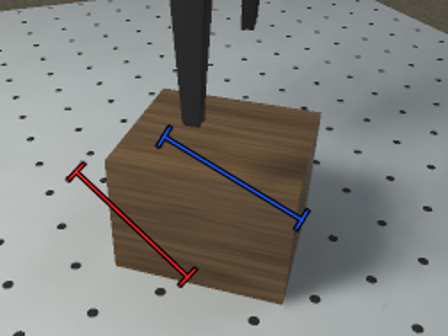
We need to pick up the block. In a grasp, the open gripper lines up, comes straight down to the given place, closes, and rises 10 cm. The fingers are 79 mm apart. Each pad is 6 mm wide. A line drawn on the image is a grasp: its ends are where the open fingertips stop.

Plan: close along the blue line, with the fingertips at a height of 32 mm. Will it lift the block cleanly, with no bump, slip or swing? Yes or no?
No
